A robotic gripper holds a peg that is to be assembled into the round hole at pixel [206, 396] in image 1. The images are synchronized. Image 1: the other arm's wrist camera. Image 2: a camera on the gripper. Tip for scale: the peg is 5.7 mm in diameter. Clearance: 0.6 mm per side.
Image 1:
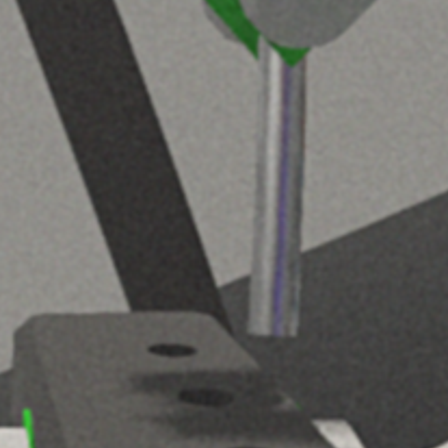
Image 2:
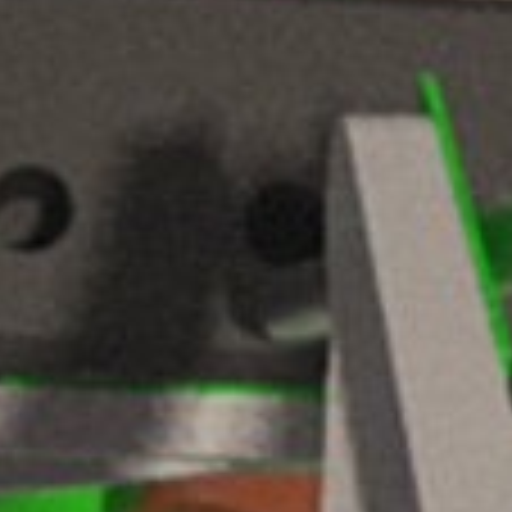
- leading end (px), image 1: (272, 334)
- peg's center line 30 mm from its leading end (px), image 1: (282, 75)
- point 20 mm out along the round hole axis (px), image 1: (215, 225)
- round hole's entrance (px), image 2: (288, 225)
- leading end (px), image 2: (295, 305)
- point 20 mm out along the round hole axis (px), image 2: (319, 168)
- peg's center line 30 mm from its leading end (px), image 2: (446, 261)
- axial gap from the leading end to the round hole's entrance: 7.4 mm
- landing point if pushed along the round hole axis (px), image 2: (284, 320)
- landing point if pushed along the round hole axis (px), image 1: (267, 395)
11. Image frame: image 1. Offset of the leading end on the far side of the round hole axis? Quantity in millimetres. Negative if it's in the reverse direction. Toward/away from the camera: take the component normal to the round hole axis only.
2.1
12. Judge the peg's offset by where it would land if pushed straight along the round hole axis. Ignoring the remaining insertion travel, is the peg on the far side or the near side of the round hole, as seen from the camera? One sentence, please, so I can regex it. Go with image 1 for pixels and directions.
It is on the far side.
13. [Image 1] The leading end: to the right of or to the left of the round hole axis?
right
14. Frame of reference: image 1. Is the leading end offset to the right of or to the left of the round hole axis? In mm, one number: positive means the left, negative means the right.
-7.1
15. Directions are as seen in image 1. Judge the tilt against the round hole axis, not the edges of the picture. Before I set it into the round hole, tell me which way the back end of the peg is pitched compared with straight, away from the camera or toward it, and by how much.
Away from the camera by 12°
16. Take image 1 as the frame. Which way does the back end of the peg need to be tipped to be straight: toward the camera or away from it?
The back end needs to be tipped toward the camera.
